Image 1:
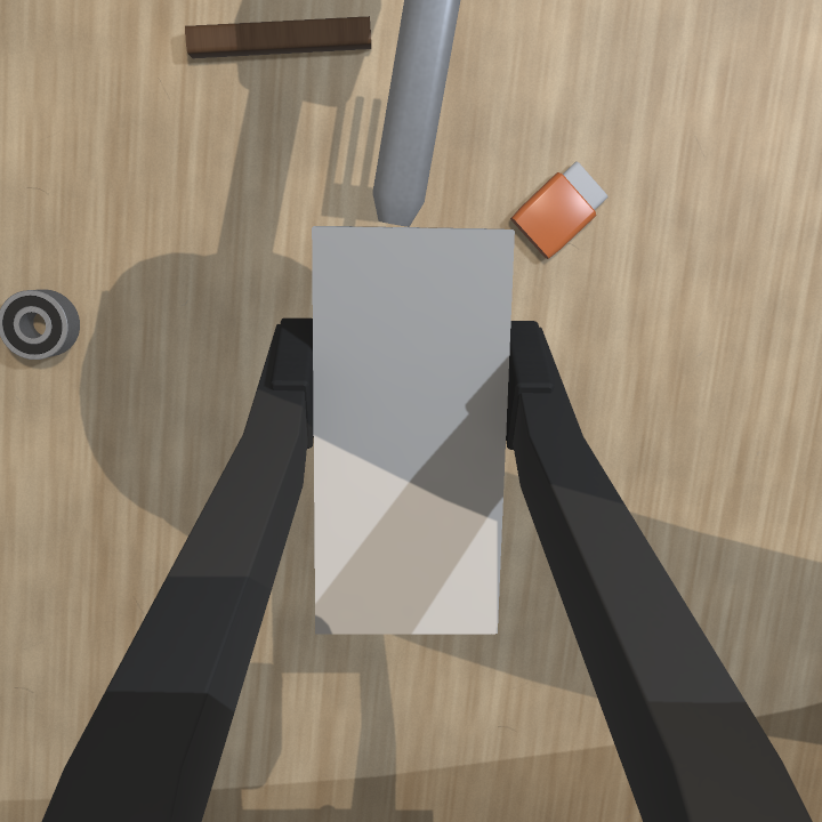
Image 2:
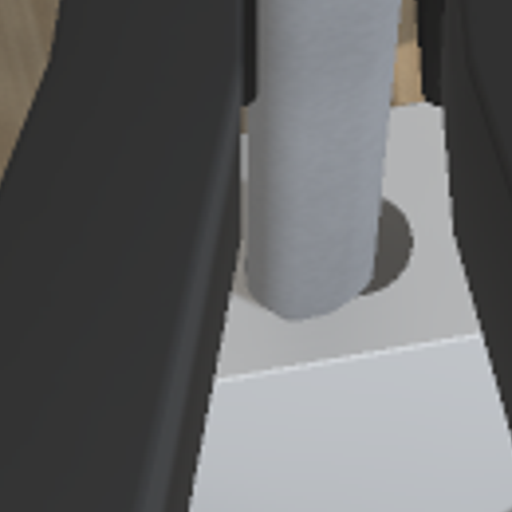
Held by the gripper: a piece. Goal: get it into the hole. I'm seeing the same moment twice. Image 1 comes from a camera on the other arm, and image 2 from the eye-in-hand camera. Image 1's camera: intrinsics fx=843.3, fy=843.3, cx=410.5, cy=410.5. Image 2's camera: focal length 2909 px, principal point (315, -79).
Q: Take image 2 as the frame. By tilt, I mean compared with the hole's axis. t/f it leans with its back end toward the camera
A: true
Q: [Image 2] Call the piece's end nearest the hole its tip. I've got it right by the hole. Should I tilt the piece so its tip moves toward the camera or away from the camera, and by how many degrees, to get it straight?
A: Tip toward the camera, 3.3°
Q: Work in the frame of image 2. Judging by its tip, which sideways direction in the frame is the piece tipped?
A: Left
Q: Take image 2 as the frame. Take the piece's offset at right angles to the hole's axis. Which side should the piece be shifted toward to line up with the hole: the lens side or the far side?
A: the far side
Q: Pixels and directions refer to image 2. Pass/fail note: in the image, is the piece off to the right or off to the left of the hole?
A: Off to the left
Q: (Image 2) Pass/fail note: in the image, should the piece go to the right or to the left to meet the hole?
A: To the right
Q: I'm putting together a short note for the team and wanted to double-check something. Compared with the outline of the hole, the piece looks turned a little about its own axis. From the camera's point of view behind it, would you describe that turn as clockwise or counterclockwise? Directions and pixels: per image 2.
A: Counterclockwise
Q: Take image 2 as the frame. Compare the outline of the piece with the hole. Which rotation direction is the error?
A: Counterclockwise
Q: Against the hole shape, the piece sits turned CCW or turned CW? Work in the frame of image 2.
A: CCW
